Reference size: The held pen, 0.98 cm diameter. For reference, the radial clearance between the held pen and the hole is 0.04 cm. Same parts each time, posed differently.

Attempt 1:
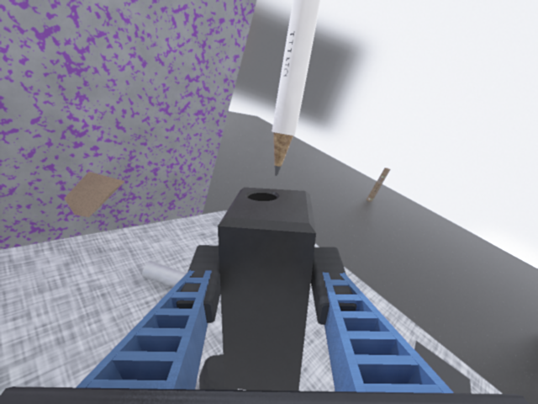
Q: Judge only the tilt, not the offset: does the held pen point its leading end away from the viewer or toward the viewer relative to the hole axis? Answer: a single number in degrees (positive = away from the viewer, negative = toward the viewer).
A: -5.0
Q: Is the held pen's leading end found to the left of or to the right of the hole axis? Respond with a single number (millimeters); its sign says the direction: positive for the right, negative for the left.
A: 5.0
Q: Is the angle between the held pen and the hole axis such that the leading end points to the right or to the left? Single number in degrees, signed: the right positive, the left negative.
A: -7.5
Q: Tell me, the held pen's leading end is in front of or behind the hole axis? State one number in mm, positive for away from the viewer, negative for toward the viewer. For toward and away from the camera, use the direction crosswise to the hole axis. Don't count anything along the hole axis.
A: 20.2
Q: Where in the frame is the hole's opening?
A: (262, 195)
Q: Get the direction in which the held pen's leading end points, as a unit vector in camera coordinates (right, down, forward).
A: [-0.16, 0.95, 0.27]

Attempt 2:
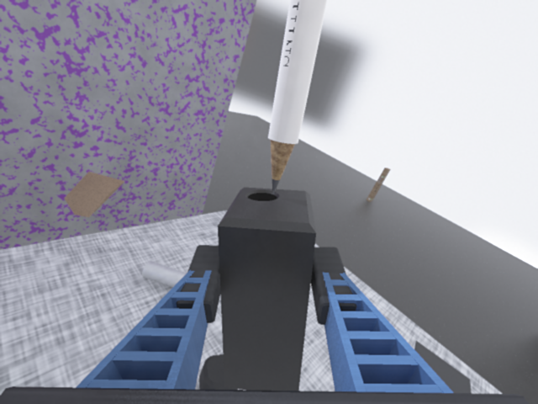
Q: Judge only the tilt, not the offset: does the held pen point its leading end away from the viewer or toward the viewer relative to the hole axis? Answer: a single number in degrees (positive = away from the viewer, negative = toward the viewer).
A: 2.1
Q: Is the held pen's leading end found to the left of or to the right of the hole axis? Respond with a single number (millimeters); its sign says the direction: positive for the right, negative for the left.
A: 3.9
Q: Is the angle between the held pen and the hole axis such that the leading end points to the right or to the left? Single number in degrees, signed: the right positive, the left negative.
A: -7.5
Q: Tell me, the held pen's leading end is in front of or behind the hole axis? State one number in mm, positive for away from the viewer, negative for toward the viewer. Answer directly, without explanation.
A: -1.3
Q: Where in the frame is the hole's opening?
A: (262, 195)
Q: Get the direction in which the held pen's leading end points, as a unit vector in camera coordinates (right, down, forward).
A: [-0.16, 0.91, 0.39]

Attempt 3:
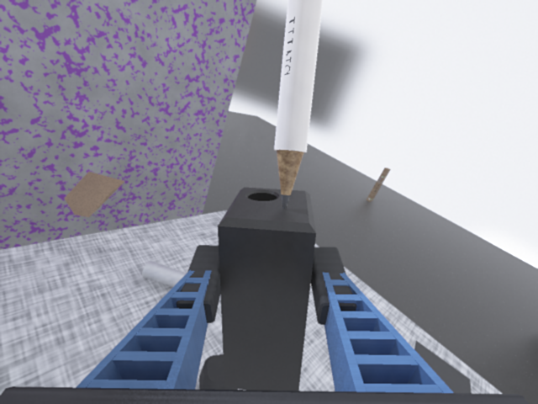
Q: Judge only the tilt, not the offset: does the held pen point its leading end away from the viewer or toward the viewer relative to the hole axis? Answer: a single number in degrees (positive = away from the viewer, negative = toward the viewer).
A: -13.7
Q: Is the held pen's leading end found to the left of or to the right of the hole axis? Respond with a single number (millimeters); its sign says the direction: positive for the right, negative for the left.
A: 7.5
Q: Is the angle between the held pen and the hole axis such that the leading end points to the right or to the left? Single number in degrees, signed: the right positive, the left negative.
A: -3.1
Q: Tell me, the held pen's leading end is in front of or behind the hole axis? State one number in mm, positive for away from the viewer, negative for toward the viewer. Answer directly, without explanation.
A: -12.4
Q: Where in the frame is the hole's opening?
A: (262, 195)
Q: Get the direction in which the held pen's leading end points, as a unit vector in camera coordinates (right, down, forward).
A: [-0.09, 0.99, 0.13]
